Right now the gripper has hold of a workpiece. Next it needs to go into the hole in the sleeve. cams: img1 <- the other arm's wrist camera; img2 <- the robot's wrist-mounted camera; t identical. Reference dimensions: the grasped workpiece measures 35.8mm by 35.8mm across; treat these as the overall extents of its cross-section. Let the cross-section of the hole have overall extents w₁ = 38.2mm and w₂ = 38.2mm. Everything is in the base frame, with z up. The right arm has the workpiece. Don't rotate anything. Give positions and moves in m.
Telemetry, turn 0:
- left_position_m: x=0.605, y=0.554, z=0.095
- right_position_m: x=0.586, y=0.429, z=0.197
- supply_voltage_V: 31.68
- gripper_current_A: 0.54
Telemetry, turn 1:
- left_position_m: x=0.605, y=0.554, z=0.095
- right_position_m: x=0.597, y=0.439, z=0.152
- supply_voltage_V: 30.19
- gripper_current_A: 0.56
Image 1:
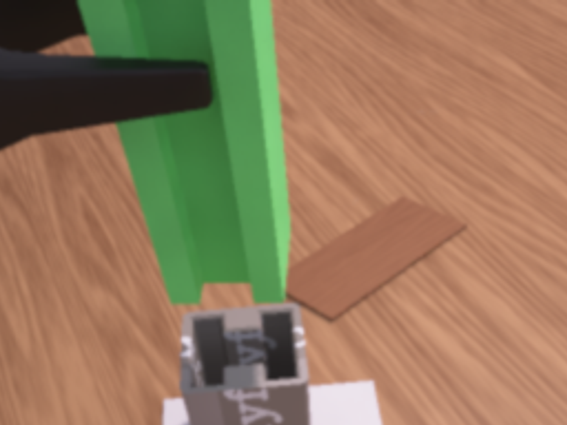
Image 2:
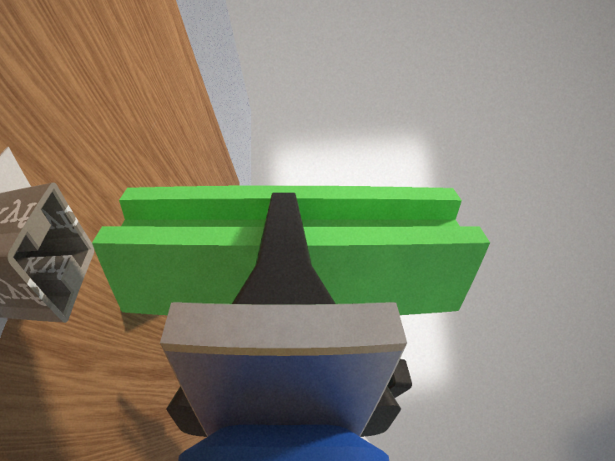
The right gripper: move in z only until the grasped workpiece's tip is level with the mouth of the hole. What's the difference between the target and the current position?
x=0.000, y=0.000, z=-0.034

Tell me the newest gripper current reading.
0.56 A
